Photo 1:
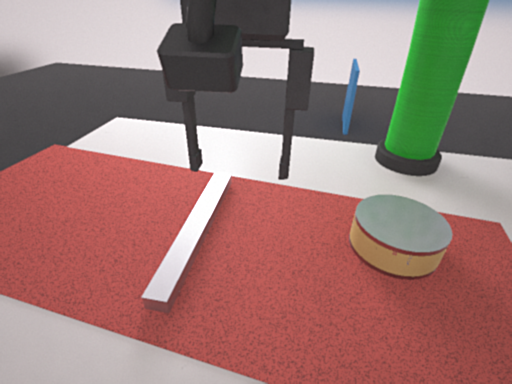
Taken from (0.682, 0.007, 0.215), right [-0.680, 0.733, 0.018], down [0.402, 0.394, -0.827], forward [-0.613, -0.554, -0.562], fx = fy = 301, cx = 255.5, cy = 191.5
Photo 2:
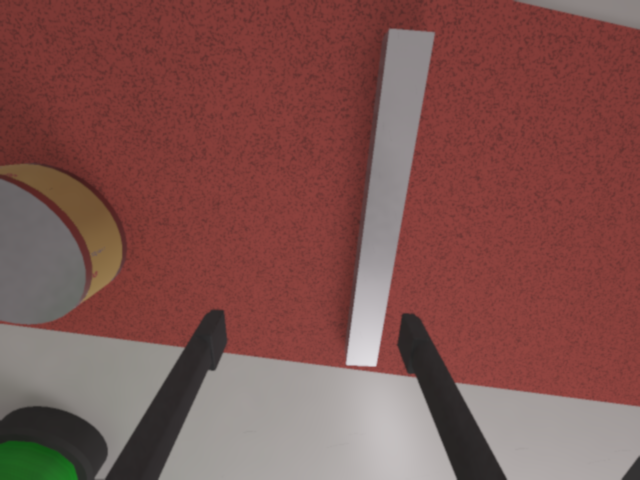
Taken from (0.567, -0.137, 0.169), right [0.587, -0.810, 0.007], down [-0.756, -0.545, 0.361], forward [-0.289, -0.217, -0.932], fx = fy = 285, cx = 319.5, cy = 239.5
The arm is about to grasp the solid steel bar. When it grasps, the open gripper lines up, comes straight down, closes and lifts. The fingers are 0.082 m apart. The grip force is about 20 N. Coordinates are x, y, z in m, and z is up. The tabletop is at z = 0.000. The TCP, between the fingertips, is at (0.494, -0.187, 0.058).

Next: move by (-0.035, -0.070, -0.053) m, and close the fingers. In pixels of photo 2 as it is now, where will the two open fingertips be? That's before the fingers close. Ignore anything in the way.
(309, 357) and (420, 359)

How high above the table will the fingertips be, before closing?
0.005 m

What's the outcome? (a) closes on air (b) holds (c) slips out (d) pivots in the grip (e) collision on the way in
d
